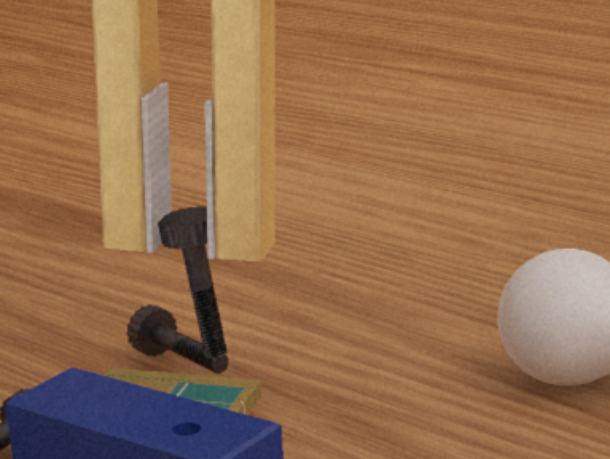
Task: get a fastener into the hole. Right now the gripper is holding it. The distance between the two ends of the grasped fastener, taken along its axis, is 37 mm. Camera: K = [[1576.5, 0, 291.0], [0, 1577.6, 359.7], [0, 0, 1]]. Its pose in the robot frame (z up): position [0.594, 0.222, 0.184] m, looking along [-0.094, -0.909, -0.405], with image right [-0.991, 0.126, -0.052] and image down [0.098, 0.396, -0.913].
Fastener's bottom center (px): (216, 354)
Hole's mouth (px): (186, 429)
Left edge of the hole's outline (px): (171, 430)
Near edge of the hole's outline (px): (186, 435)
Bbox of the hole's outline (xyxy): [171, 422, 201, 435]
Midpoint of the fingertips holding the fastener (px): (189, 245)
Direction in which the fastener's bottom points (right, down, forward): [0.17, 0.90, 0.40]
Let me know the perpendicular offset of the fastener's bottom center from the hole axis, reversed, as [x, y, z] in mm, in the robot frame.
[9.9, 35.3, 0.0]
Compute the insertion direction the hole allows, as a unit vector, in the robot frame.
[0.00, 0.00, -1.00]
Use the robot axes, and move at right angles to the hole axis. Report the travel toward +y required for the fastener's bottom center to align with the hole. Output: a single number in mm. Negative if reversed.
35
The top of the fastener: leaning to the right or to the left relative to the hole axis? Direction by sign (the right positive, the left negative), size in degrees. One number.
-7
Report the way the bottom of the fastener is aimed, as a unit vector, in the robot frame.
[-0.12, 0.02, -0.99]
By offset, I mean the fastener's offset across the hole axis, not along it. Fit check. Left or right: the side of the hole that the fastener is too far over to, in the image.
Right
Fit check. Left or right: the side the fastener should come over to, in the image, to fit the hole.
Left
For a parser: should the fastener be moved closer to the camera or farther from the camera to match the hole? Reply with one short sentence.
It should be moved closer to the camera.
